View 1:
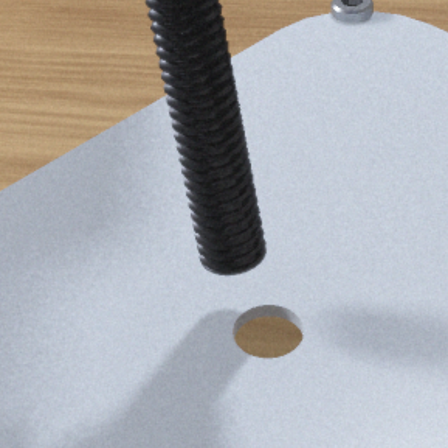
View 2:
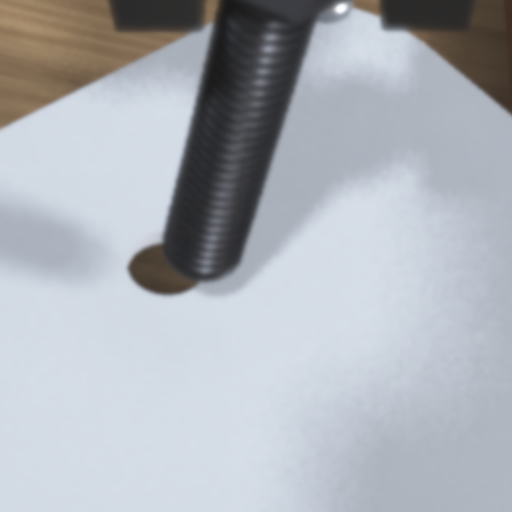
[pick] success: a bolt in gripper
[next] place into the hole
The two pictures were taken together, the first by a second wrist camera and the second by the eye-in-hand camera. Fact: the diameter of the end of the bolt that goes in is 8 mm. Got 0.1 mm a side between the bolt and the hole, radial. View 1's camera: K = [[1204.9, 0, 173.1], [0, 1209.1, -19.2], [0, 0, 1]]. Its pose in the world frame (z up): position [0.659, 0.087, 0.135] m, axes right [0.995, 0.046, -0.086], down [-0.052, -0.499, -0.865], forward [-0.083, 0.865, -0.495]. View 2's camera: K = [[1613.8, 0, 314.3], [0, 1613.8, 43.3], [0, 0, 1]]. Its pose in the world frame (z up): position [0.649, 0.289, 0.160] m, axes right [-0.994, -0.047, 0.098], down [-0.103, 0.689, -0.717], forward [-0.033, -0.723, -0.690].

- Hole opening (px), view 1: (268, 330)
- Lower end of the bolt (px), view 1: (233, 256)
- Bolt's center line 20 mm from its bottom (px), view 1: (203, 103)
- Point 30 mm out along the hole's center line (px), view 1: (254, 119)
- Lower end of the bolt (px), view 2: (201, 248)
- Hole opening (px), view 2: (167, 262)
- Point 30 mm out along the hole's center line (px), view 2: (179, 49)
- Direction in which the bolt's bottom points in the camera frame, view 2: [-0.19, 0.61, 0.77]
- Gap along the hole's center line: 7.8 mm
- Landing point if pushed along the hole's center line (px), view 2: (198, 298)
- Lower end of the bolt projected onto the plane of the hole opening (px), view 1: (237, 306)

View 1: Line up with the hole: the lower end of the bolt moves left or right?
Right

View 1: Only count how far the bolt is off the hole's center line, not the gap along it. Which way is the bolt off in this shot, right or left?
It's off to the left.

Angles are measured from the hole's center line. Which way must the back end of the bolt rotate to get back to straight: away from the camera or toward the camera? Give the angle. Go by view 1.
Toward the camera, 8°

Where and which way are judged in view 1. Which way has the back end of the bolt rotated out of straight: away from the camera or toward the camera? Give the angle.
Away from the camera, 8°

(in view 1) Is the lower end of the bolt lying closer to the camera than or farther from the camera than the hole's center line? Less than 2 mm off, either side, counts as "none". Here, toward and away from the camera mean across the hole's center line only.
Farther

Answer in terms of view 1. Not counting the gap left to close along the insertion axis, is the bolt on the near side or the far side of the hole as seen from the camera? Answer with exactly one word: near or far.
far

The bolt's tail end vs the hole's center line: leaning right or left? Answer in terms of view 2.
Right

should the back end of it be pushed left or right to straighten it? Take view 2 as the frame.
left

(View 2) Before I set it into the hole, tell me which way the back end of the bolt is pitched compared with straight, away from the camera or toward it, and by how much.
Toward the camera by 8°

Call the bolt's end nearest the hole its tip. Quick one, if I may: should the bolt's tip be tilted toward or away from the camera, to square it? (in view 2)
Toward
